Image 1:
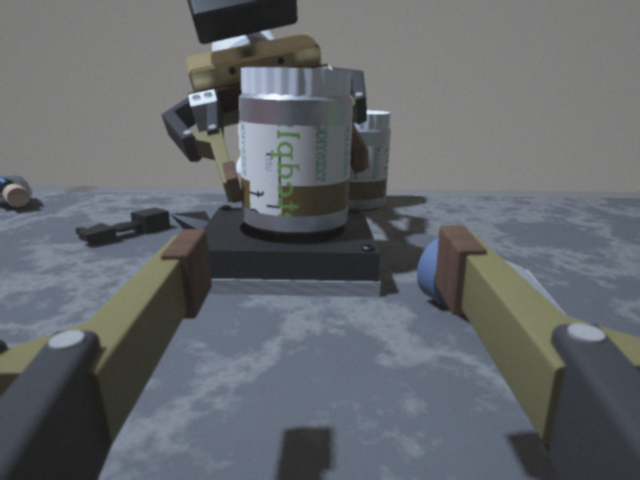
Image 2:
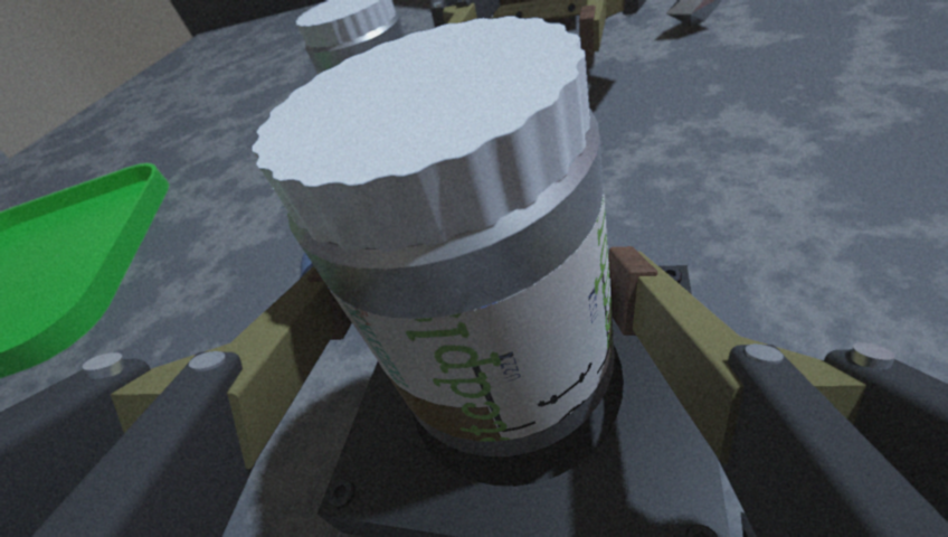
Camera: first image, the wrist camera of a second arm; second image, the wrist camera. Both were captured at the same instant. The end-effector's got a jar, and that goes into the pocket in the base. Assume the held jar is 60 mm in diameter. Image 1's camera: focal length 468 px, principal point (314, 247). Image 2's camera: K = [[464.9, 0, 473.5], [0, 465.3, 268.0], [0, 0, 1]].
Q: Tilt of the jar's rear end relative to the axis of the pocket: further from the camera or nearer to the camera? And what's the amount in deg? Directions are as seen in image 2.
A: 0°

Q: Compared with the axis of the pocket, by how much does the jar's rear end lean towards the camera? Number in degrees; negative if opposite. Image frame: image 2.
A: 0

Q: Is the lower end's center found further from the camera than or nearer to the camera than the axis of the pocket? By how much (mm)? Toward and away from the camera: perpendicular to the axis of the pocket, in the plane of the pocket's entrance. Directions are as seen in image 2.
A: further, 3.7 mm

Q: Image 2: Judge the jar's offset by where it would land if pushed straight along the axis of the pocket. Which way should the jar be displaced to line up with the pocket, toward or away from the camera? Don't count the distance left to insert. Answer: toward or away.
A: toward
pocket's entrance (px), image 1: (292, 226)
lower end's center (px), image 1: (295, 220)
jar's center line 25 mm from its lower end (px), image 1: (295, 176)
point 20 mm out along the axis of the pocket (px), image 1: (292, 193)
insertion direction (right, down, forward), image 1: [-0.02, 0.94, 0.33]
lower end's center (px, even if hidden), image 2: (505, 356)
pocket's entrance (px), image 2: (512, 376)
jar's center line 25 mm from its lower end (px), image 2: (486, 299)
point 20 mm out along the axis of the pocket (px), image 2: (498, 334)
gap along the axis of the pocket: 5.2 mm
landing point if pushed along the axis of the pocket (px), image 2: (509, 366)
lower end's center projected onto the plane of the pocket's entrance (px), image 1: (295, 228)

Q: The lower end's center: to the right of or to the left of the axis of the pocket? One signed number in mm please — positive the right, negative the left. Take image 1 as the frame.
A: 1.4

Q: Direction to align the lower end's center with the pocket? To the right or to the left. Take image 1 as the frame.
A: left

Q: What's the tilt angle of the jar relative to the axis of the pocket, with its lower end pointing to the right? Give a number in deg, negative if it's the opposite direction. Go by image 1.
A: 0

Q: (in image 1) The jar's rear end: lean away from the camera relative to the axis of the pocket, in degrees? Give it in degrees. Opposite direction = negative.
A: 0
